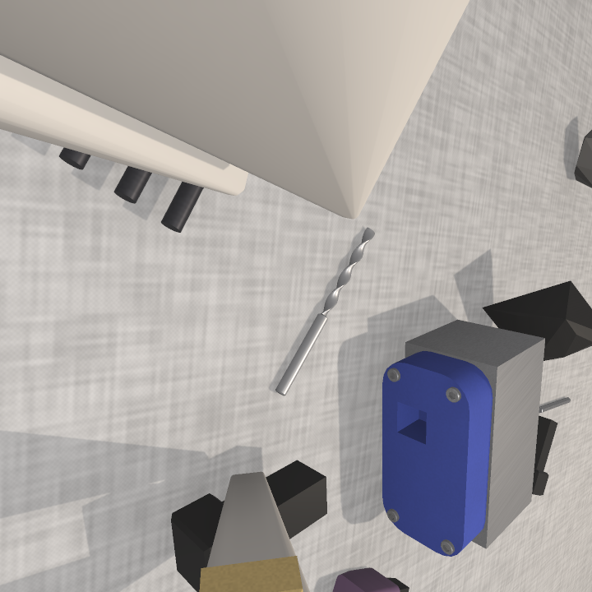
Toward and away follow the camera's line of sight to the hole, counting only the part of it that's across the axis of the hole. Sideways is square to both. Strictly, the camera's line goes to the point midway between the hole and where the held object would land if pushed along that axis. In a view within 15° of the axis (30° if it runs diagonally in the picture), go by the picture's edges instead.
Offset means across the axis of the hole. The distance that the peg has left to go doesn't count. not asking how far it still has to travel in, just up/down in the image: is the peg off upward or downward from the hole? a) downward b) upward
a

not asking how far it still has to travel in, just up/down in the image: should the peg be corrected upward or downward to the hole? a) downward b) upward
b

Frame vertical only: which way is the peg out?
Toward the bottom
